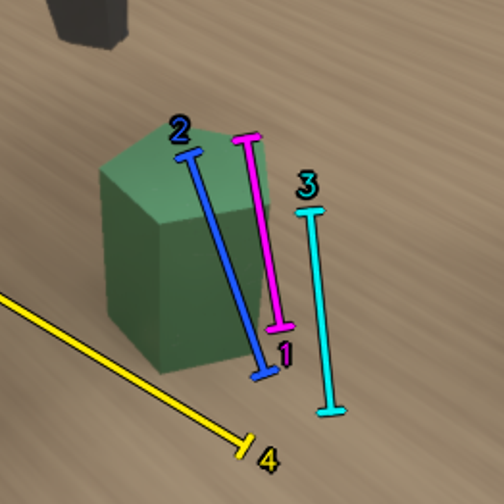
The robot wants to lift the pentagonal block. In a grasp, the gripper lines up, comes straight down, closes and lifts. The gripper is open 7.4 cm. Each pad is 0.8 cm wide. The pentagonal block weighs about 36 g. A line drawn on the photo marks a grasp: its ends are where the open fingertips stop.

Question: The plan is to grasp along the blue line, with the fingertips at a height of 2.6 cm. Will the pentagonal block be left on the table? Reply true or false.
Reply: false
